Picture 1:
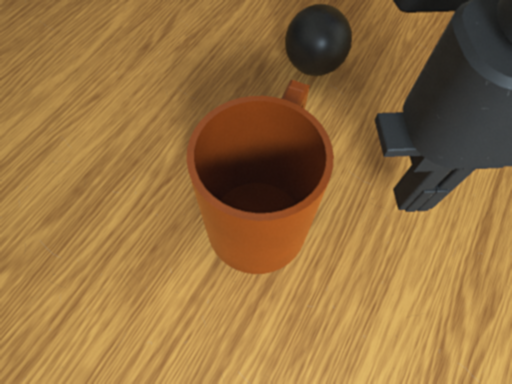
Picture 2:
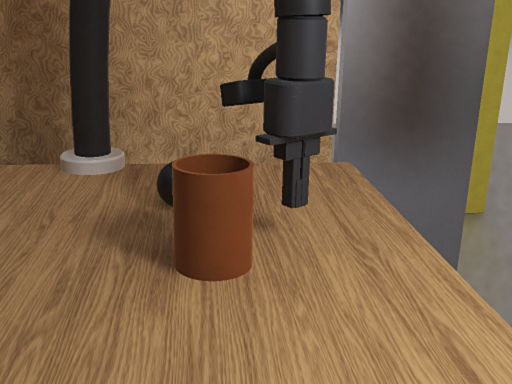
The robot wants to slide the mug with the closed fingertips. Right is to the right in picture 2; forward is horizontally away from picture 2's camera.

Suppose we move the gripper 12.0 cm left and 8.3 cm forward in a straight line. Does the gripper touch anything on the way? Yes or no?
Yes
